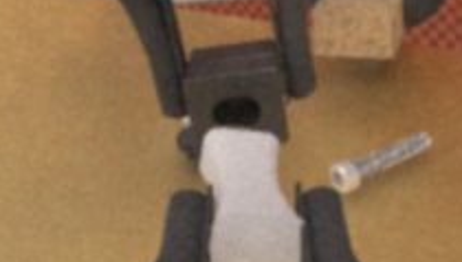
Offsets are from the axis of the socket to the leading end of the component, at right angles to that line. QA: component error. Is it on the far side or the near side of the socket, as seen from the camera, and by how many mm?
Far side, 1.5 mm

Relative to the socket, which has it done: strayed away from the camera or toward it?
away

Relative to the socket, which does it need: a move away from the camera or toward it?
toward

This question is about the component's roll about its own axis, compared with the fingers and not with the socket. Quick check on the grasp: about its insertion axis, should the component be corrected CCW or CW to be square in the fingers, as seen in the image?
CCW

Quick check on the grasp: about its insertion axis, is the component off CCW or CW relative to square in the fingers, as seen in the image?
CW

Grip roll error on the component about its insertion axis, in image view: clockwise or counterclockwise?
clockwise

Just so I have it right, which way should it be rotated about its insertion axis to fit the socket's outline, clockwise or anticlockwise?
Anticlockwise

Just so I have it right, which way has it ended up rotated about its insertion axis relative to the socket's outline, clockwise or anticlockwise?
Clockwise

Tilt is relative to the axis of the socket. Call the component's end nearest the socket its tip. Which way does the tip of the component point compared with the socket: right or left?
Left

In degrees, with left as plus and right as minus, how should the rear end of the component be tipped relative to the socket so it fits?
+6°
